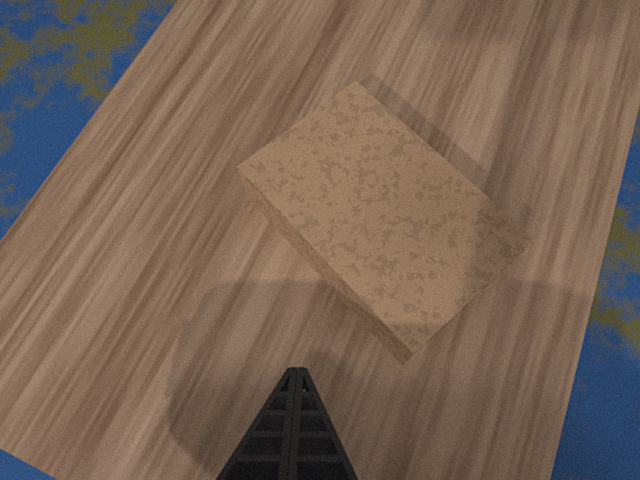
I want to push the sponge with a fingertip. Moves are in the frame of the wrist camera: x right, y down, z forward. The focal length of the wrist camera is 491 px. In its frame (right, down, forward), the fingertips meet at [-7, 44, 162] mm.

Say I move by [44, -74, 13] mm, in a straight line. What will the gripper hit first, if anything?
The sponge

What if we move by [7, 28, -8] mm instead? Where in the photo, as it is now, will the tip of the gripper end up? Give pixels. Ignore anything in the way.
[318, 471]

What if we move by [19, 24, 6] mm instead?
[352, 438]
